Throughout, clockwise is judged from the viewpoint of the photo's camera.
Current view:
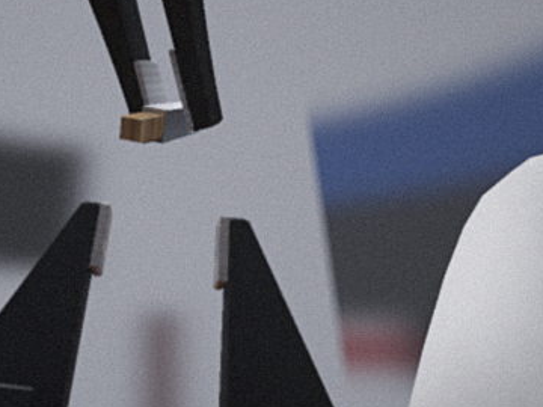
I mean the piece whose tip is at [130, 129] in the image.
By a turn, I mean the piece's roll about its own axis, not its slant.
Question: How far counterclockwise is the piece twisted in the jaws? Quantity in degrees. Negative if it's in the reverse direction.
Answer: -23

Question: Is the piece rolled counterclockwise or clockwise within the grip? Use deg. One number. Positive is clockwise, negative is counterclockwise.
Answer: 23
